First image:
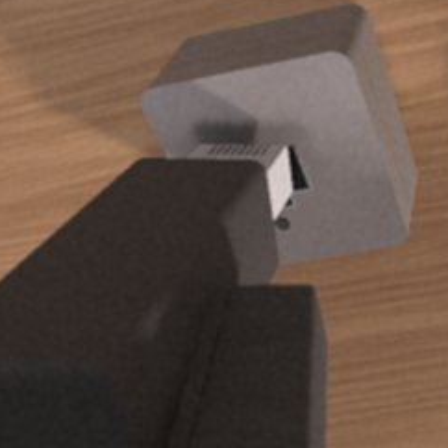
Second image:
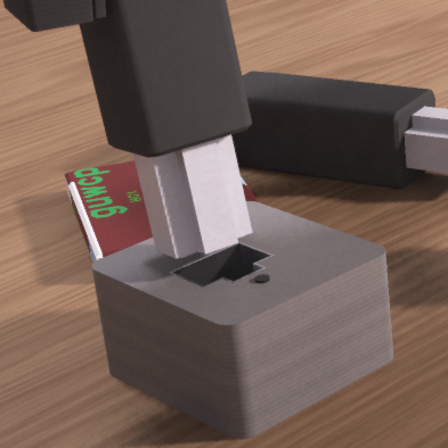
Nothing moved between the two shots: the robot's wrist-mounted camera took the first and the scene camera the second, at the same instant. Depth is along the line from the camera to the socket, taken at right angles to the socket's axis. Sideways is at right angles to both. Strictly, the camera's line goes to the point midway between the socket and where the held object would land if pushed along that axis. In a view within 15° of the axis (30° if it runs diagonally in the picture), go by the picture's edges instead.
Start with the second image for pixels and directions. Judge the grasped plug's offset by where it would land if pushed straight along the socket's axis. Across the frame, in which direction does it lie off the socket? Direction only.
left
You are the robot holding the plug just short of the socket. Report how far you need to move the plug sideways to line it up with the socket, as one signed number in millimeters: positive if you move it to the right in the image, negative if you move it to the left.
+1.9 mm
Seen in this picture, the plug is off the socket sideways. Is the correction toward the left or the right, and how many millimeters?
Toward the right, 1.9 mm
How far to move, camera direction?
2.1 mm toward the camera.
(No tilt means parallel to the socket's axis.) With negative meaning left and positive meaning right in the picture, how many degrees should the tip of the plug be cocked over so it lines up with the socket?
-5°
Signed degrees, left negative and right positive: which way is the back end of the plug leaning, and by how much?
-5°
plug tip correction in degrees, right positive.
-5
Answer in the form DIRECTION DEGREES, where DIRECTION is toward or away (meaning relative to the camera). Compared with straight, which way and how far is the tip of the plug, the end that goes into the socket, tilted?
toward 8
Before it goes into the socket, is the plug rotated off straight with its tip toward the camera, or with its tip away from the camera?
It's rotated with its tip toward the camera.
